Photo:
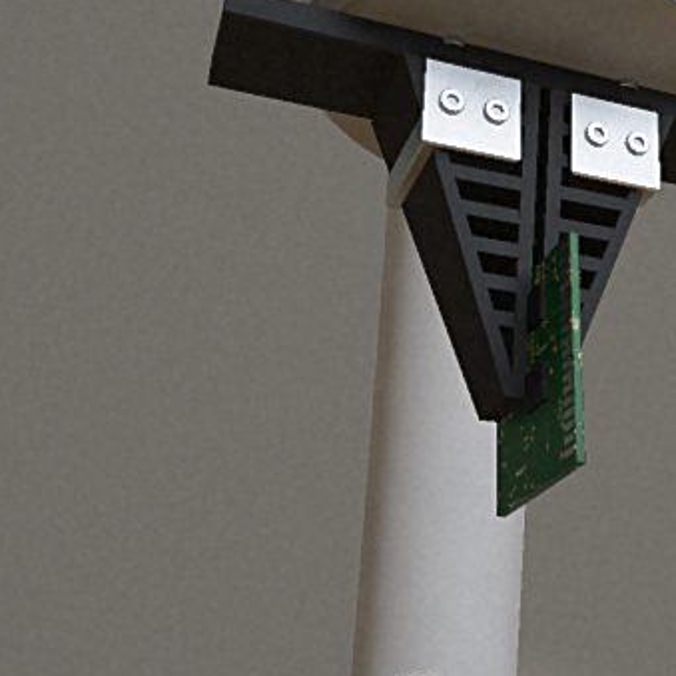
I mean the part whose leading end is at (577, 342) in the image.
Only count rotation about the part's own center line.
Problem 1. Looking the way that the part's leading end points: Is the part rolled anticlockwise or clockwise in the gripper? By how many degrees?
1 degree clockwise
